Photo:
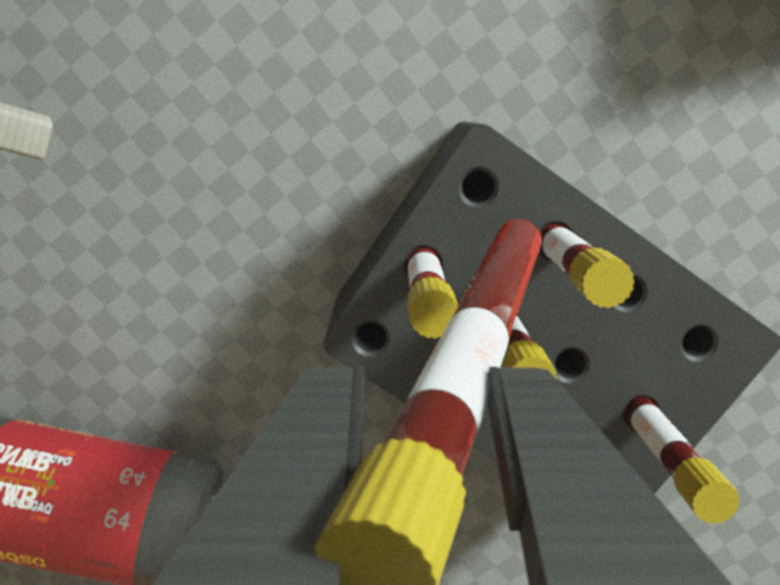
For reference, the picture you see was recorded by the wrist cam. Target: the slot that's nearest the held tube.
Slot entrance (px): [478, 187]
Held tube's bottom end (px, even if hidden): [519, 238]
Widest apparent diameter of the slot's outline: 34 px
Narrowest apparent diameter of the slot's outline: 33 px
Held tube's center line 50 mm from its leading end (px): [465, 360]
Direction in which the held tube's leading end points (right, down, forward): [0.29, -0.37, 0.88]

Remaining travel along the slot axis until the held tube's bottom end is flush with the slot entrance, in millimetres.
Can't tell exactly from nearly end-on: probably 47 to 67 mm. A look from the side would help.
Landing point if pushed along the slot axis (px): [481, 201]

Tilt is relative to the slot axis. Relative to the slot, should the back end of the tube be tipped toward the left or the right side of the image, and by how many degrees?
Toward the right side, 17 degrees

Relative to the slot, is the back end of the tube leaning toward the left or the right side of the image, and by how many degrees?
Toward the left side, 17 degrees

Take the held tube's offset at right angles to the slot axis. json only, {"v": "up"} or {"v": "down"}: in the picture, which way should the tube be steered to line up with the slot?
{"v": "up"}

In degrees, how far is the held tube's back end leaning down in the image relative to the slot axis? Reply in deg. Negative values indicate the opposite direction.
8

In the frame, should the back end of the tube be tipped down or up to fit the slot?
up
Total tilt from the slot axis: 19°
